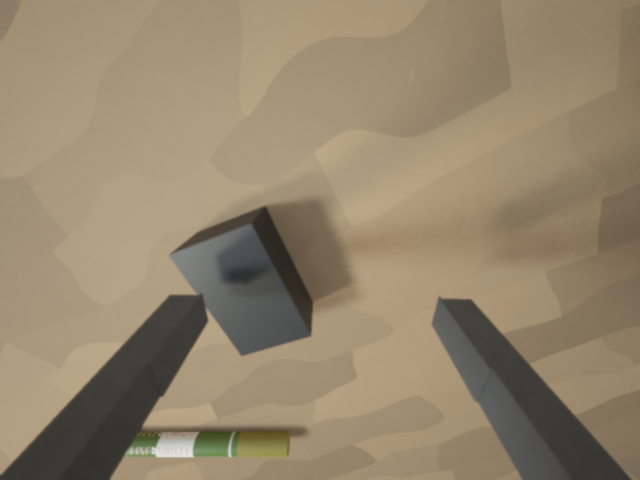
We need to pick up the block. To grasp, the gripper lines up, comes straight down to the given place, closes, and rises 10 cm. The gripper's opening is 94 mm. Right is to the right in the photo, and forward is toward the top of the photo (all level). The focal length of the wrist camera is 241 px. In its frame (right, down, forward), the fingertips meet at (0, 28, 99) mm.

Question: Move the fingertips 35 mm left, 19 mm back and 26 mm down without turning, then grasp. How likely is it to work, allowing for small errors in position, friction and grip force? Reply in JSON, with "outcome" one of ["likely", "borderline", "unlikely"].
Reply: {"outcome": "likely"}
